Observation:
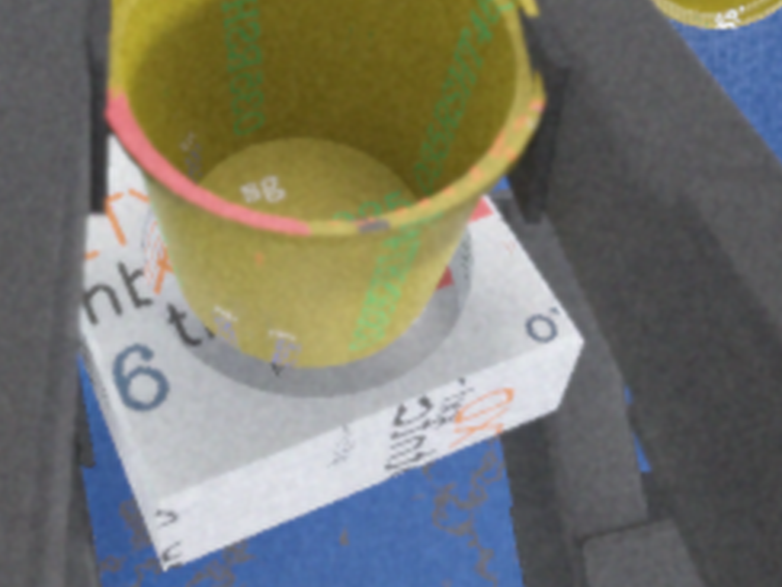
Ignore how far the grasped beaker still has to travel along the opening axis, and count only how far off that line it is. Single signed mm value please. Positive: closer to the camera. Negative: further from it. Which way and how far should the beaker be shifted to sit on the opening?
-6.6
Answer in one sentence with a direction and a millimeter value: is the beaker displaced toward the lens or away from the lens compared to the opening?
It is displaced 6.6 mm toward the lens.
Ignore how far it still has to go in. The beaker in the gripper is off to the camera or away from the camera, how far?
To the camera, 6.6 mm.
